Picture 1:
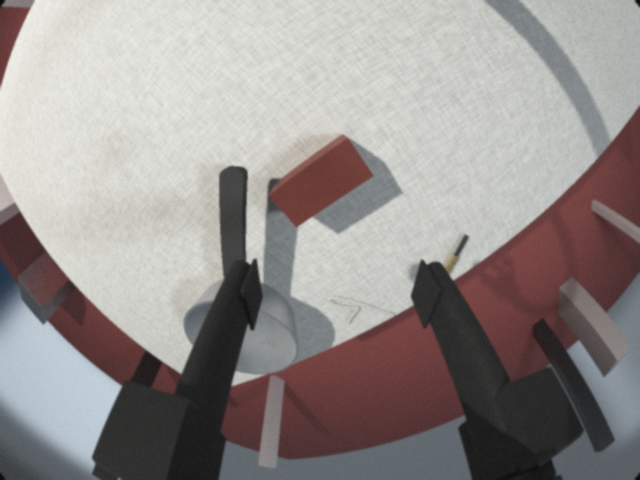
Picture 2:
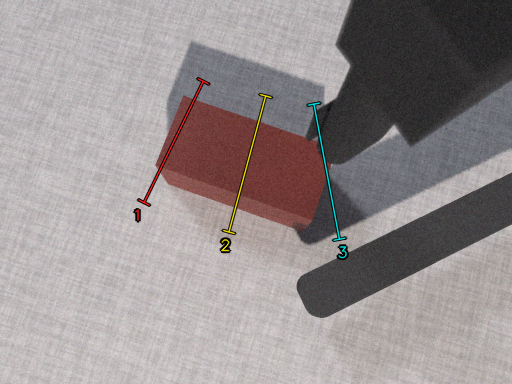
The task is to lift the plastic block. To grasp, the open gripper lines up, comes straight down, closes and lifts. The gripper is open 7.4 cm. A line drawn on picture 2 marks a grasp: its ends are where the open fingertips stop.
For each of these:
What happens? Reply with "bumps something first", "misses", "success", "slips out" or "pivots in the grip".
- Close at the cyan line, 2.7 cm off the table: bumps something first
